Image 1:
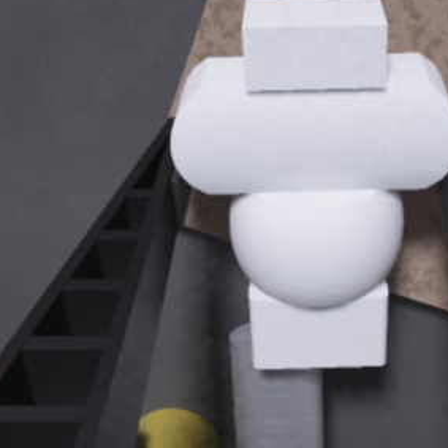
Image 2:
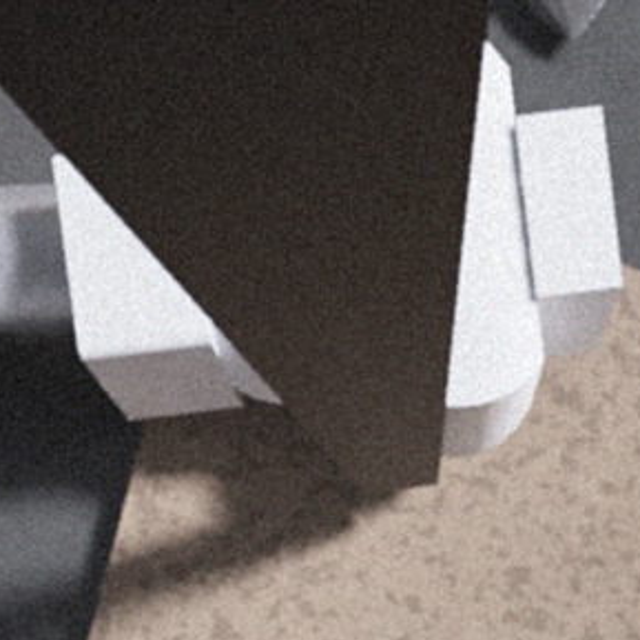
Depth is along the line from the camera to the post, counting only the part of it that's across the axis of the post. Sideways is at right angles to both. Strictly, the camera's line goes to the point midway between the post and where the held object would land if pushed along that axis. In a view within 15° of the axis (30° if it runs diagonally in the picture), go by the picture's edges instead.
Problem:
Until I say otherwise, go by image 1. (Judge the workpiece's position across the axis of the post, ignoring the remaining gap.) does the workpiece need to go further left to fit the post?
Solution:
yes
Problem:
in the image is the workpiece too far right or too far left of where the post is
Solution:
too far right
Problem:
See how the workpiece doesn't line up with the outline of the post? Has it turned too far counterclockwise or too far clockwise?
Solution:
counterclockwise
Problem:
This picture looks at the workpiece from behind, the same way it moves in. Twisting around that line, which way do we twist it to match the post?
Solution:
Clockwise.
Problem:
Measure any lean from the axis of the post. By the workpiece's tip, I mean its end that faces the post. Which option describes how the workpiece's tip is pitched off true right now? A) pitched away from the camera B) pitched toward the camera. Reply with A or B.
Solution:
A
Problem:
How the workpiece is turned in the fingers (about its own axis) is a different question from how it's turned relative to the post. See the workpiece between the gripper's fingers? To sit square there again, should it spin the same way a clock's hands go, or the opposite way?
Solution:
It should spin the same way as a clock's hands, by 2°.
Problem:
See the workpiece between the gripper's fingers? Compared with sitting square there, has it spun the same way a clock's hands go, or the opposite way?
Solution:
It has spun the opposite way to a clock's hands, by 2°.
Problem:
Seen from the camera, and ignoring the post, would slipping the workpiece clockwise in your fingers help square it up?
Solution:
Yes
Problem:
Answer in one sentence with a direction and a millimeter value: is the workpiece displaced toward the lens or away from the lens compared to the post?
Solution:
It is displaced 5 mm toward the lens.
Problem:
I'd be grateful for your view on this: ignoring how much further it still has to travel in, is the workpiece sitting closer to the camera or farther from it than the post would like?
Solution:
closer
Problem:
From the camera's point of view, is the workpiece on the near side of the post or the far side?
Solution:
The near side.
